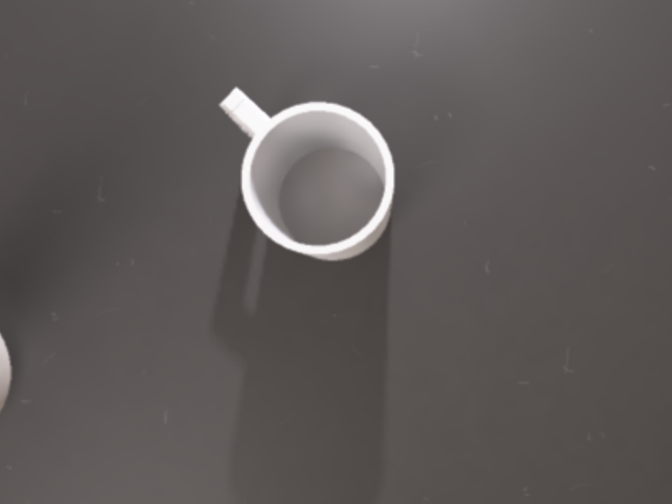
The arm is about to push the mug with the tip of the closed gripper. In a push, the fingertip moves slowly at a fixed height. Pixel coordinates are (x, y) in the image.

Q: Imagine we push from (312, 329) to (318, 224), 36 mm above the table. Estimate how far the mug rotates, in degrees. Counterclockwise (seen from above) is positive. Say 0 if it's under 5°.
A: 0
